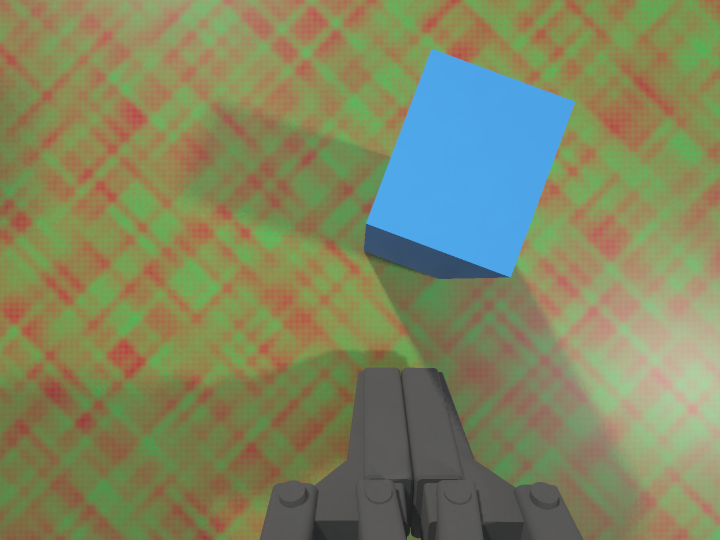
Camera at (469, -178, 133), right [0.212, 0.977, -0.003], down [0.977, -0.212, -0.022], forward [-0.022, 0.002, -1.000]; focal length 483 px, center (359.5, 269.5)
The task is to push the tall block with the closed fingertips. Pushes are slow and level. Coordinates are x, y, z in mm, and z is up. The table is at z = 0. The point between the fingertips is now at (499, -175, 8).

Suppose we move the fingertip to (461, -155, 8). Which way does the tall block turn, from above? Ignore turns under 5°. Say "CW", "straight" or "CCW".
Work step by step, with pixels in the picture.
The push goes from (399, 393) to (443, 232).
In the picture, it goes mostly up.
The center of mass is at (436, 199). Projected to the push's height, it's at (422, 214).
The push's line passes right of the center of mass.
Pushing up, right of the center of mass, turns it counterclockwise.
Answer: CCW
